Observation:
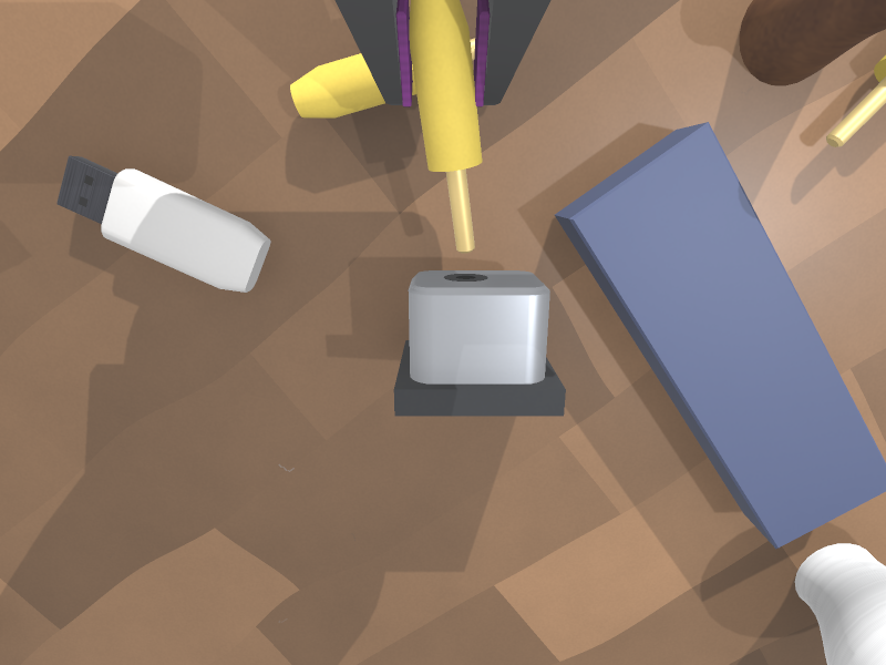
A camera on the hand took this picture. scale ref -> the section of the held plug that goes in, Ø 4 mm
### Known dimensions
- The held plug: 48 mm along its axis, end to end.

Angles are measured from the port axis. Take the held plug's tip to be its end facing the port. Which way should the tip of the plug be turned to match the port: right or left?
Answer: Left
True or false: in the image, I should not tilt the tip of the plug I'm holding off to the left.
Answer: False
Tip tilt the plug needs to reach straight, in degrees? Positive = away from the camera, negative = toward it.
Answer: -13.4°
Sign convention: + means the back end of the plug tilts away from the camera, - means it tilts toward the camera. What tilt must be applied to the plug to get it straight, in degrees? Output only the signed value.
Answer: +13.4
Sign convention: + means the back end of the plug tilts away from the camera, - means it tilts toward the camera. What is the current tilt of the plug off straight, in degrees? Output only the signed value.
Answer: -13.4
